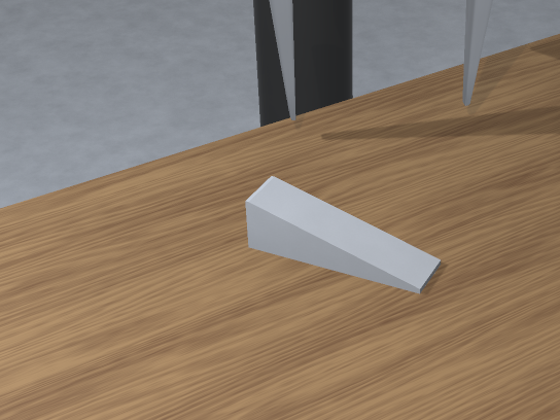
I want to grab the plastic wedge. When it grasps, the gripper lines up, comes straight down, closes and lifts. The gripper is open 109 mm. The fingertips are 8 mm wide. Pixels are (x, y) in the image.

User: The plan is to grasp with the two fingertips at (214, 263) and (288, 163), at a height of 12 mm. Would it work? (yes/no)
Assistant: no
